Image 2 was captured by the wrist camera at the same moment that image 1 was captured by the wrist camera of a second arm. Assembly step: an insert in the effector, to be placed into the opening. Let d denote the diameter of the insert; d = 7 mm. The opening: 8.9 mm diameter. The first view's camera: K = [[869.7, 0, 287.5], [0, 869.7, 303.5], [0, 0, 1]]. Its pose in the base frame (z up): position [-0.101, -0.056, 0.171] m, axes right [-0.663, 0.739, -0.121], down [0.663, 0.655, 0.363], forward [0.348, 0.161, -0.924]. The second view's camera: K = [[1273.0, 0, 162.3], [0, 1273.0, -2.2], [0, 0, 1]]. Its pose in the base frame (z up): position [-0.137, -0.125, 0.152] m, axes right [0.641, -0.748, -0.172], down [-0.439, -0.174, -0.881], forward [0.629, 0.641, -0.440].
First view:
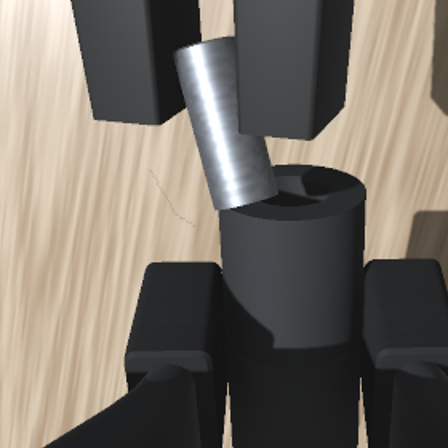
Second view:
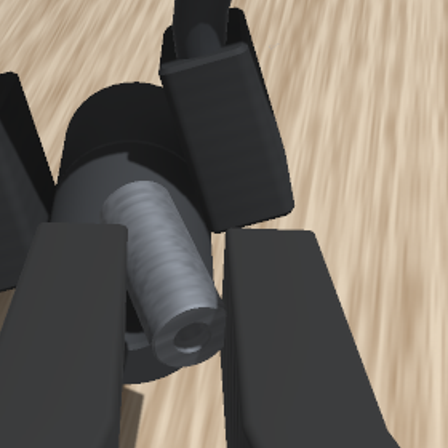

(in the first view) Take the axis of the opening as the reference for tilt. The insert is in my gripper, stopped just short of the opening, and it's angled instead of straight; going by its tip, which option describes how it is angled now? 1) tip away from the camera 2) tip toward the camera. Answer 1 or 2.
2

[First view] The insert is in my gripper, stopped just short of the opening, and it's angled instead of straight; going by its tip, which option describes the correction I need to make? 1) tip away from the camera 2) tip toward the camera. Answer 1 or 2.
1

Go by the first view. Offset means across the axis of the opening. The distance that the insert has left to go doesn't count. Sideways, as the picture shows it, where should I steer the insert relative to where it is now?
Further right

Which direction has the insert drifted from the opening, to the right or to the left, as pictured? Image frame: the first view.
It has drifted to the left.

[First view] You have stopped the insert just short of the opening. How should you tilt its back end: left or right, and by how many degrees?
Right, 13°

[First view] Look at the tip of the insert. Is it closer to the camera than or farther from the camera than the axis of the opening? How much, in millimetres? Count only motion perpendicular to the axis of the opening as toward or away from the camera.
closer, 11 mm

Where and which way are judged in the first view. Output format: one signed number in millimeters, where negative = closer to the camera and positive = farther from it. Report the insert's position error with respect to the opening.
-11
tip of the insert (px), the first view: [246, 201]
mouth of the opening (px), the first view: [291, 190]
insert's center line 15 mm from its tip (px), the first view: [209, 58]
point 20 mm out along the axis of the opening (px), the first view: [289, 16]
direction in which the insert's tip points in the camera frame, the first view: [0.24, 0.95, 0.20]
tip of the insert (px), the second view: [135, 211]
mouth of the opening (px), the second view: [125, 307]
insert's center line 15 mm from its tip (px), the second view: [187, 325]
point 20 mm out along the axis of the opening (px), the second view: [117, 439]
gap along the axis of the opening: 3 mm
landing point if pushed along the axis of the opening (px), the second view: [136, 193]
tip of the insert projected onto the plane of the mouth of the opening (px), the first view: [247, 231]
